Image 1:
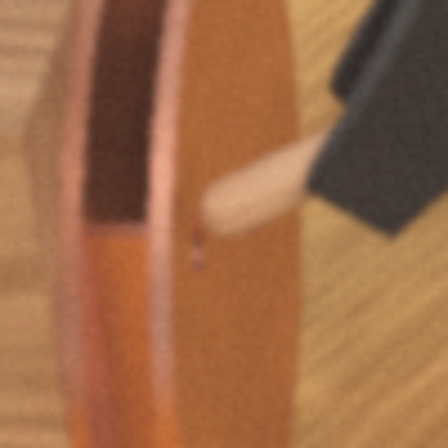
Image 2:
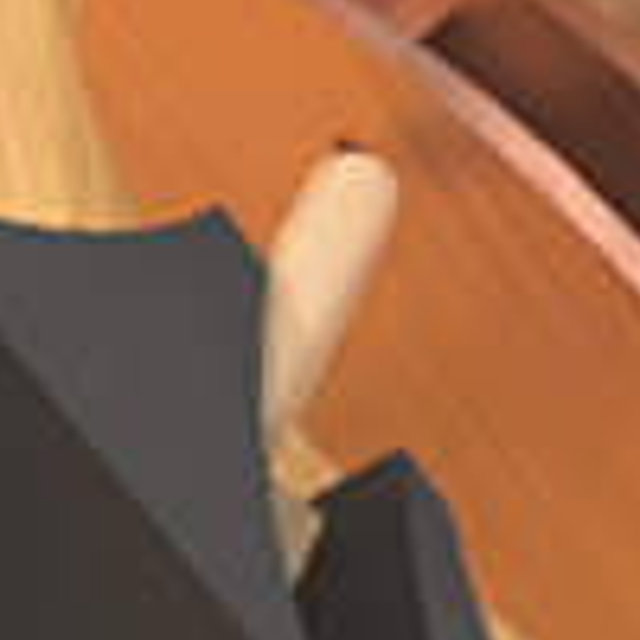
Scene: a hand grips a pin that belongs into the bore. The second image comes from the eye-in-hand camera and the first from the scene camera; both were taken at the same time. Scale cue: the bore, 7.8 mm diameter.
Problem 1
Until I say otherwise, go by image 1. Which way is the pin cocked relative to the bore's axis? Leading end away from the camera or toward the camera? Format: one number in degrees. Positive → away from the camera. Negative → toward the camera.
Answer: 6
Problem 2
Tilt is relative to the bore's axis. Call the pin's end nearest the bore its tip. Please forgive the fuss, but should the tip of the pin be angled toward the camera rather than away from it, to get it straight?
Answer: Yes
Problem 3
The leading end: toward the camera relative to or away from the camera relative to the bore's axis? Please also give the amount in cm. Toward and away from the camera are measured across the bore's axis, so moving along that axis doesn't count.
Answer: toward, 0.5 cm
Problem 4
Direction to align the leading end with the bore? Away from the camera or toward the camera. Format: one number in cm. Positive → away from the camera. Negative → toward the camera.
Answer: 0.5
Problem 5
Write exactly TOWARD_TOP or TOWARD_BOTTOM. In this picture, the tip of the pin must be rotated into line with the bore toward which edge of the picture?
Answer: TOWARD_TOP
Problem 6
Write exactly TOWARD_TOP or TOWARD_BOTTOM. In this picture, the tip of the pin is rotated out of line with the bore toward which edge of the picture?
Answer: TOWARD_BOTTOM
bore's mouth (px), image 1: (198, 247)
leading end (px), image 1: (204, 220)
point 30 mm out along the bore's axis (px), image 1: (437, 249)
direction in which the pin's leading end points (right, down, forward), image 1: [-0.87, 0.40, 0.30]
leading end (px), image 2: (370, 167)
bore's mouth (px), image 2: (367, 174)
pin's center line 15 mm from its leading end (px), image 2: (294, 311)
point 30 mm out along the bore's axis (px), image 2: (80, 429)
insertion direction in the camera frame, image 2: [0.68, -0.62, 0.38]
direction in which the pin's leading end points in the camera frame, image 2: [0.33, -0.69, 0.65]
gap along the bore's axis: 0.2 cm
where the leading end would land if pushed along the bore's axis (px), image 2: (384, 154)
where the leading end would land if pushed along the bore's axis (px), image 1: (191, 220)
